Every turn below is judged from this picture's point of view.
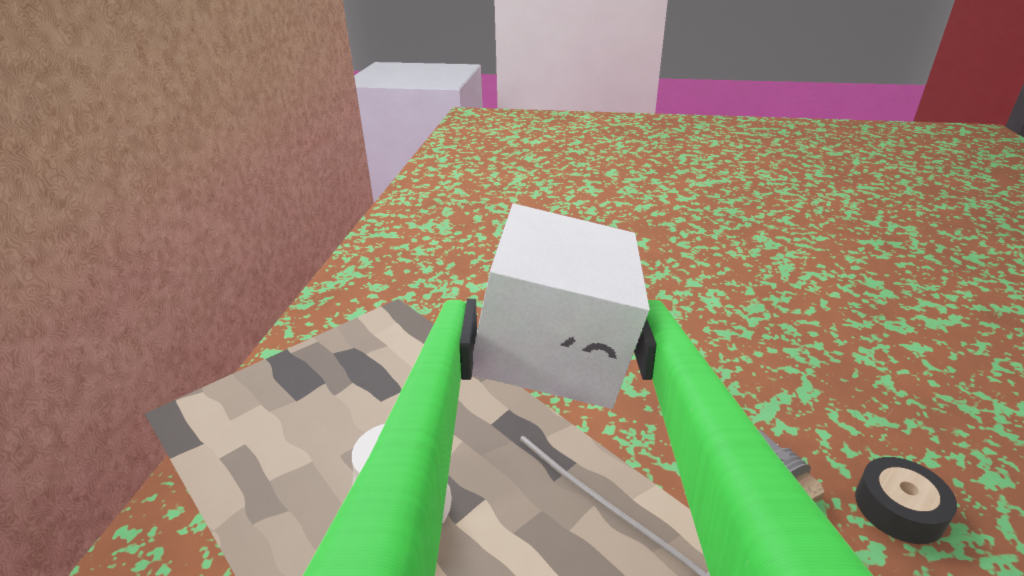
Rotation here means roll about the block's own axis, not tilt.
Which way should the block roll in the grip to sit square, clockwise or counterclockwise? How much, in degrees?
Counterclockwise, 12 degrees
